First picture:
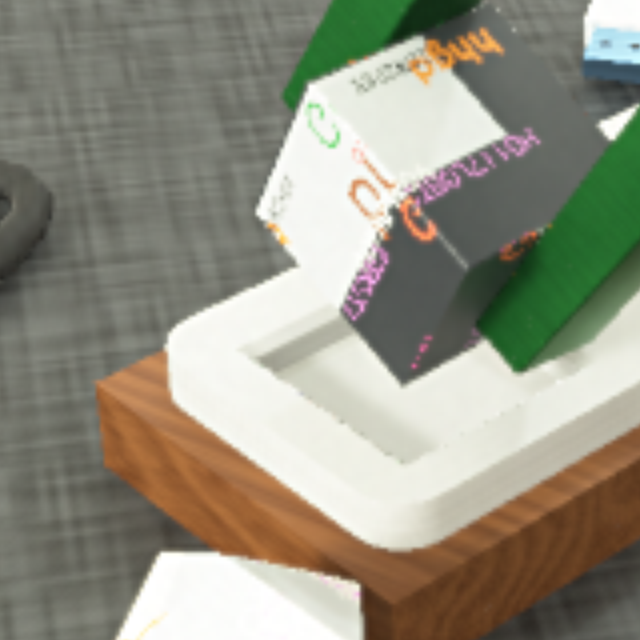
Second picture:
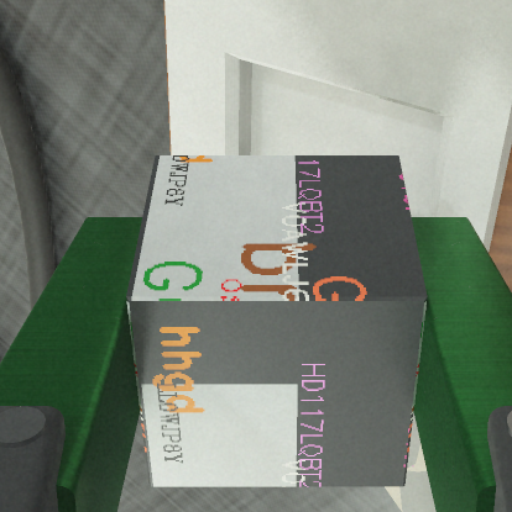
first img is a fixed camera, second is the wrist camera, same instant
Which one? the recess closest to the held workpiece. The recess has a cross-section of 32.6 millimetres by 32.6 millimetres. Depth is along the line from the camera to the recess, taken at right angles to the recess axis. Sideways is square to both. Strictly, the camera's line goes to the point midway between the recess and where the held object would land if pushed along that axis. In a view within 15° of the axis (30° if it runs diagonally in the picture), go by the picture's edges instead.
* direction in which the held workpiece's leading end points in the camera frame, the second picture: [0.00, -0.53, 0.85]
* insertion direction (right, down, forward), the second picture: [0.45, -0.48, 0.76]
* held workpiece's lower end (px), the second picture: (277, 247)
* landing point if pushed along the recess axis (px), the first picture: (416, 355)
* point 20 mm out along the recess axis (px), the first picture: (415, 234)
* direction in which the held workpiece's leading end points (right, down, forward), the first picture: [-0.36, 0.50, 0.78]
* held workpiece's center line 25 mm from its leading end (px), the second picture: (276, 386)
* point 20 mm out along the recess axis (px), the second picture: (267, 258)
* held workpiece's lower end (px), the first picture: (414, 253)
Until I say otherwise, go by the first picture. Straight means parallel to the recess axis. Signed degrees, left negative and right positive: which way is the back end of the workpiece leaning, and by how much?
+18.1°
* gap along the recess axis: 17.1 mm
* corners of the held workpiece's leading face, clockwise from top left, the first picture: (252, 210), (427, 127), (571, 294), (402, 388)
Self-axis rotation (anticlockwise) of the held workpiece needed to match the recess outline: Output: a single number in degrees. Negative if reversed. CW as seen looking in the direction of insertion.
-2.1
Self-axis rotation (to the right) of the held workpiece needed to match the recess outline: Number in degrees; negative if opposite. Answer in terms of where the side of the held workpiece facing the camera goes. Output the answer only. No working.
-2.1
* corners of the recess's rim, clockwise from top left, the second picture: (234, 63), (440, 122), (413, 292), (233, 227)
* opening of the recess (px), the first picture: (417, 354)
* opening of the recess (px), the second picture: (325, 180)
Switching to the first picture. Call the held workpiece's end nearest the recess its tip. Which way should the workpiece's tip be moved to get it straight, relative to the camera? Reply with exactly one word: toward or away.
toward
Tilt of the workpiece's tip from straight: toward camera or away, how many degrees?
Away, 19.7°
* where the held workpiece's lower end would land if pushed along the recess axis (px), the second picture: (326, 181)
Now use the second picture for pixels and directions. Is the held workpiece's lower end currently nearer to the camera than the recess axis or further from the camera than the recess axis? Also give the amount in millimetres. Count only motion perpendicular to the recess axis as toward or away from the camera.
further, 0.1 mm
